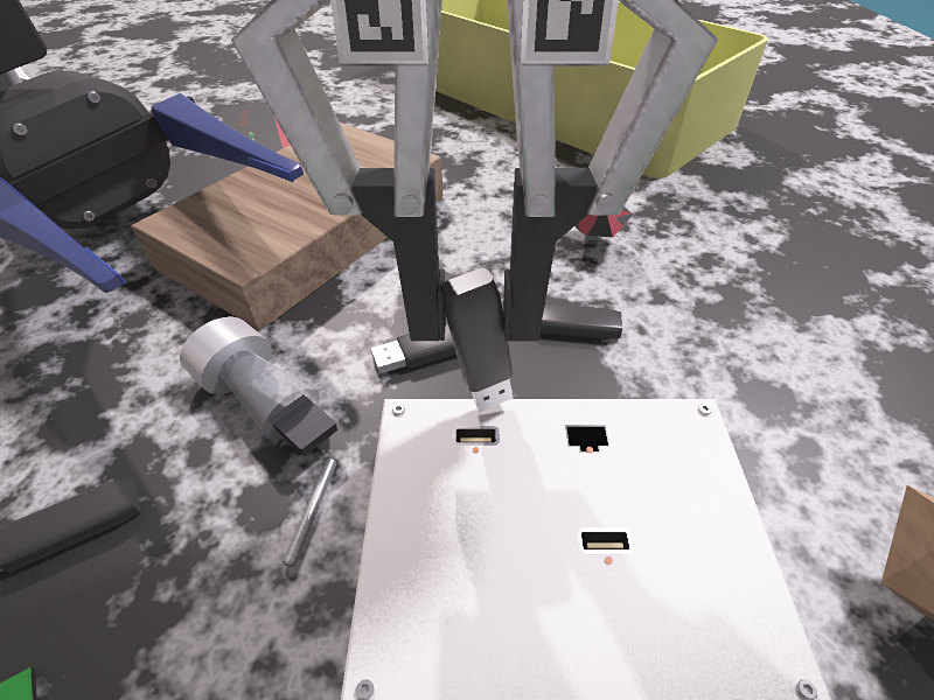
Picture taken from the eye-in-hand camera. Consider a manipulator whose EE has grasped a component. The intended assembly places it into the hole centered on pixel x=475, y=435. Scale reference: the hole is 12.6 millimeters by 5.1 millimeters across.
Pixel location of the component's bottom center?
x=493, y=400

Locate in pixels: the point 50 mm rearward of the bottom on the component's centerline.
x=467, y=284

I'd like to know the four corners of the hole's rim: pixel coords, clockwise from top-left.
x=456, y=429, x=495, y=429, x=496, y=442, x=455, y=442

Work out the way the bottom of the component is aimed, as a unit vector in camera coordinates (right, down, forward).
[0.16, 0.67, 0.72]

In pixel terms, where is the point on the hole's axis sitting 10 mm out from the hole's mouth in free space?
x=475, y=416

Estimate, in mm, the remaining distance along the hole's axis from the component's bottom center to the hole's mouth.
4 mm

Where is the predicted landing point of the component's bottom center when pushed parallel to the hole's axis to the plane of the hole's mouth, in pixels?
x=493, y=407

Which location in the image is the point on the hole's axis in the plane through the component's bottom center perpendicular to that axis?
x=475, y=429

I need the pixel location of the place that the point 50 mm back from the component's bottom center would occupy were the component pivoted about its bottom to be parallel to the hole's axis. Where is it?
x=498, y=280

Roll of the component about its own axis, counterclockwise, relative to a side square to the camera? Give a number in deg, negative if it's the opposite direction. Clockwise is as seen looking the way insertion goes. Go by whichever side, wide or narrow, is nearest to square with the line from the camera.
13

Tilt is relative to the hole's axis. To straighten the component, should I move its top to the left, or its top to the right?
Top to the right

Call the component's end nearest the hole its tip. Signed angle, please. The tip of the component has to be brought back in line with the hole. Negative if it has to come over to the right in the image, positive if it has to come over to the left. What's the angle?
9°

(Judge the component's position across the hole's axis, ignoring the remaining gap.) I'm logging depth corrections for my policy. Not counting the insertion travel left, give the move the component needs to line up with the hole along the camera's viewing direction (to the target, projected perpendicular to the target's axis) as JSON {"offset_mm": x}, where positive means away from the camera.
{"offset_mm": -11}

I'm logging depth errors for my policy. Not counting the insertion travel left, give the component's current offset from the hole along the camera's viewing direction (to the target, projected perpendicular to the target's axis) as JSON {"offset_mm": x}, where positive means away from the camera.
{"offset_mm": 11}

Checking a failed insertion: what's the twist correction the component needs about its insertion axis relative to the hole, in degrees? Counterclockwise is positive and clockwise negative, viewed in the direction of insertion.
-21°

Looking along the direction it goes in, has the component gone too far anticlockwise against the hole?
Yes

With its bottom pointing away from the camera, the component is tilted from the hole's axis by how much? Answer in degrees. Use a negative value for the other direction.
1

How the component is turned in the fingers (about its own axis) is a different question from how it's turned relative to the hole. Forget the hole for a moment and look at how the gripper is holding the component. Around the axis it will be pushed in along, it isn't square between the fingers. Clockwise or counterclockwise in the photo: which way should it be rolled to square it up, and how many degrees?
clockwise, 22 degrees
